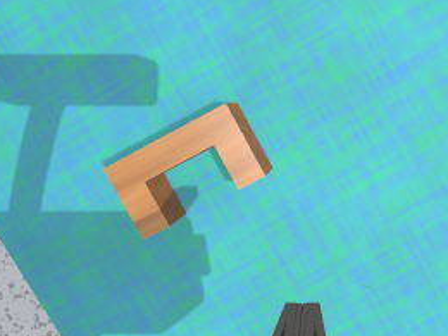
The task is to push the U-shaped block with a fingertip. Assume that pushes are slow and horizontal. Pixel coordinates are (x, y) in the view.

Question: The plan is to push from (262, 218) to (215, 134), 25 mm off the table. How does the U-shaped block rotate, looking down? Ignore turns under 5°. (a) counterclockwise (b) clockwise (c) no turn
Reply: a
